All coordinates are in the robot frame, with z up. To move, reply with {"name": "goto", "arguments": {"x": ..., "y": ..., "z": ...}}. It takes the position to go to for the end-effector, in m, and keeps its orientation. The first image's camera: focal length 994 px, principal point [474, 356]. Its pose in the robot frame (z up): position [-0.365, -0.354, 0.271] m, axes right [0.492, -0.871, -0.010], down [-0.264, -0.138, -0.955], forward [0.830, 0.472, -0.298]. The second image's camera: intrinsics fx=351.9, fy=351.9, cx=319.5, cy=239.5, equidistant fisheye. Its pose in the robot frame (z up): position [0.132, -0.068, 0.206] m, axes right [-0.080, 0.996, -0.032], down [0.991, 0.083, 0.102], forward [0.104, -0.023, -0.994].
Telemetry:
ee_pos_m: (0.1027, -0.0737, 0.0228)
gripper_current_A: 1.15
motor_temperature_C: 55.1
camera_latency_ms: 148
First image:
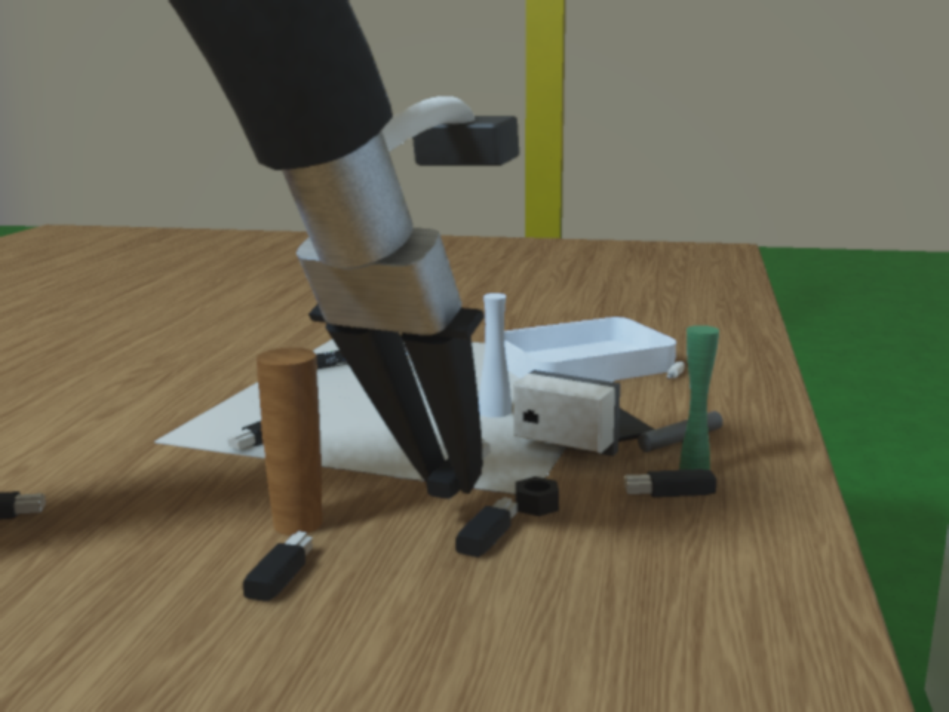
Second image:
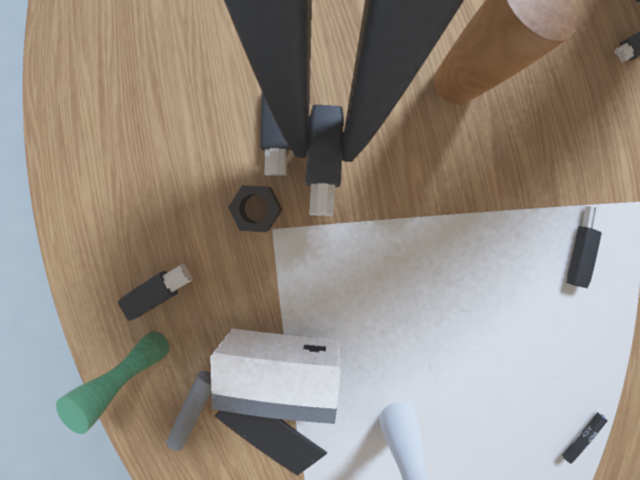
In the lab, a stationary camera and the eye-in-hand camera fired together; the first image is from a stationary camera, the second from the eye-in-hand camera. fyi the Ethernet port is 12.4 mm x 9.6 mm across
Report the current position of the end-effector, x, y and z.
(0.1027, -0.0737, 0.0228)
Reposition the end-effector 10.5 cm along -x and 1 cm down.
{"name": "goto", "arguments": {"x": -0.0023, "y": -0.0737, "z": 0.0128}}
